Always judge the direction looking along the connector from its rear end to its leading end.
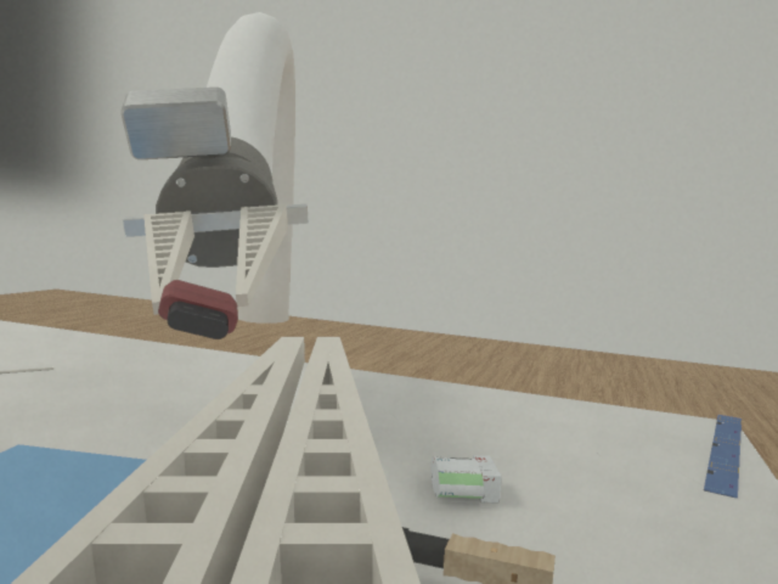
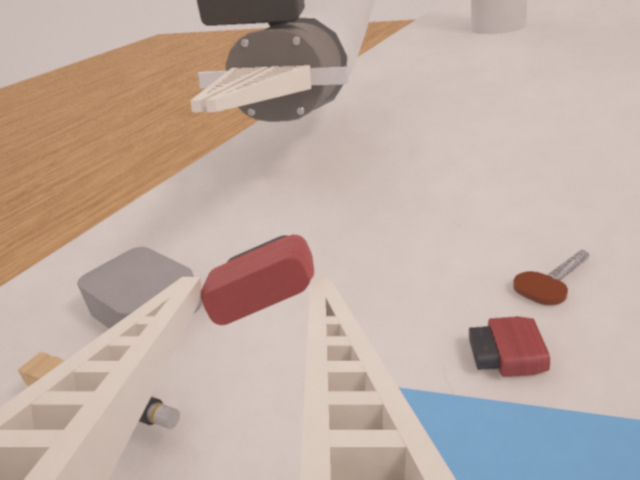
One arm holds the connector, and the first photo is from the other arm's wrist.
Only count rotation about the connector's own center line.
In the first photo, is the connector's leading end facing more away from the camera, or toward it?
Toward
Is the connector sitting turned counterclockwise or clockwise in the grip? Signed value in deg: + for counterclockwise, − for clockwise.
24
